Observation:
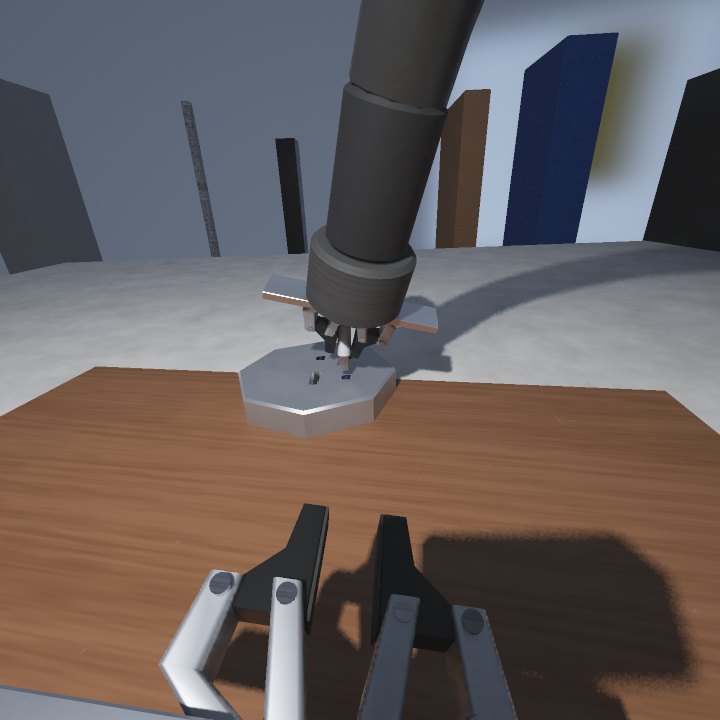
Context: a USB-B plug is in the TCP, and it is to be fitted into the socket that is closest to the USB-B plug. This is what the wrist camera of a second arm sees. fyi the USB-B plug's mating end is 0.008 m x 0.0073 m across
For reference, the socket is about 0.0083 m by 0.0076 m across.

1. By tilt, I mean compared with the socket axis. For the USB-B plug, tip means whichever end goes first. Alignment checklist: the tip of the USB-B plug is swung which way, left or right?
left

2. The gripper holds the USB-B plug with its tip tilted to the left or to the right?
The tip is tilted to the left.

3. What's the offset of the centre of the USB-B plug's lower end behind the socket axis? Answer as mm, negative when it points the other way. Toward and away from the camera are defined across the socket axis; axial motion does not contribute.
1.9
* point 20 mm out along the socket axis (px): (344, 354)
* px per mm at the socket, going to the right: 1.2
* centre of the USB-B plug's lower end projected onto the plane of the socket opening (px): (344, 376)
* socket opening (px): (346, 377)

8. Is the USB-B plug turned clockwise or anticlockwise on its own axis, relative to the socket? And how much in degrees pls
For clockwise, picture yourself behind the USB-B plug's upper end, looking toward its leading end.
Unclear from this view: somewhere between 39° clockwise and 9° anticlockwise. I'd look again from closer, or from another side.
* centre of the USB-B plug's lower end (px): (344, 369)
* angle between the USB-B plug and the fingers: 30°

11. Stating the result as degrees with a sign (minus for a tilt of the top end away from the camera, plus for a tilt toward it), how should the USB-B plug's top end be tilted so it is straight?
+7°
